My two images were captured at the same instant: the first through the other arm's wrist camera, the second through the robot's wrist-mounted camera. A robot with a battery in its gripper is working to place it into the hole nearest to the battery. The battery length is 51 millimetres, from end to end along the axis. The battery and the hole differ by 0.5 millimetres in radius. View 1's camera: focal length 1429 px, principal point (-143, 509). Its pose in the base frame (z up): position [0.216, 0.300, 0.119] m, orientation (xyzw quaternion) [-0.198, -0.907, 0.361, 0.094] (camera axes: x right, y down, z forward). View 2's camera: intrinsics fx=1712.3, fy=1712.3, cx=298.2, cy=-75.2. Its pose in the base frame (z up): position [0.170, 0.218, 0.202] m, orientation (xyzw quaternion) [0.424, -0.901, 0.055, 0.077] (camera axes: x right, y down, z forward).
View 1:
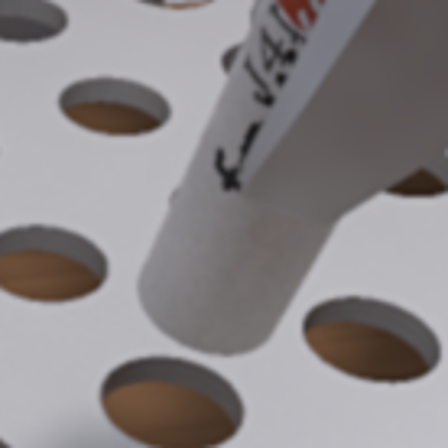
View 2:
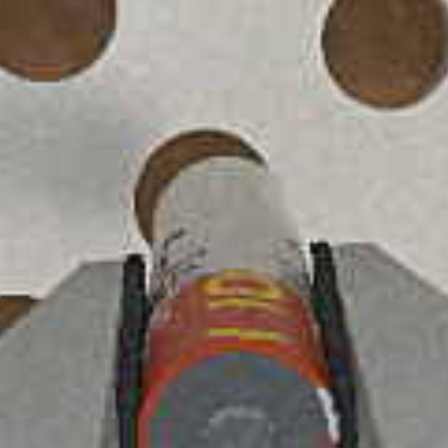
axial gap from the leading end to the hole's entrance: 13.0 mm
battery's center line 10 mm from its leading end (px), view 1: (243, 230)
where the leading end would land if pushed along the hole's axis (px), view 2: (208, 208)
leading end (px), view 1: (205, 303)
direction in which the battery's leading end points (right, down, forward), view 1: [-0.15, 0.56, 0.82]

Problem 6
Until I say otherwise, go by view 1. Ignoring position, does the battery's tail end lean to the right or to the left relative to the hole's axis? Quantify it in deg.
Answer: 10° right

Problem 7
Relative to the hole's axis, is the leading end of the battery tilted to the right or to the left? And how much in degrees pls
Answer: 10° left
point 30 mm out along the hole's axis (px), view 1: (233, 153)
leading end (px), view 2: (226, 225)

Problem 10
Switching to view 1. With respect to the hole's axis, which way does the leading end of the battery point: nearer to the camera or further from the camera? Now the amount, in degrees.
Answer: 7° further

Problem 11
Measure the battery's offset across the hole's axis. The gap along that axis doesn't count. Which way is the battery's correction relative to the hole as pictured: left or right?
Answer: Left

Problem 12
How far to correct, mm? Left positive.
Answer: 0.9 mm
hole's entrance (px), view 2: (204, 200)
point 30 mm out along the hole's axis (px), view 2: (248, 242)
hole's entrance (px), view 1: (171, 402)
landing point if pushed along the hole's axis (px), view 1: (180, 401)
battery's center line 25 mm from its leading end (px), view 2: (231, 314)

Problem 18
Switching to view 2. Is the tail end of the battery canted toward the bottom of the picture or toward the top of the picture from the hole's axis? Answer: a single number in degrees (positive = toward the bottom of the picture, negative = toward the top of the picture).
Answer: 9
